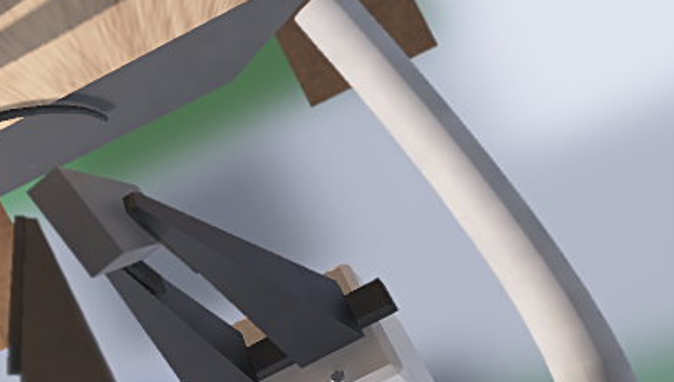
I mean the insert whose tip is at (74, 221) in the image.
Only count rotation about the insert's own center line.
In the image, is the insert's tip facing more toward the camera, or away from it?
Toward
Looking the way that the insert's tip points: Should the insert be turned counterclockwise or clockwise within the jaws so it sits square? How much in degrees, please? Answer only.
Counterclockwise, 6.2°
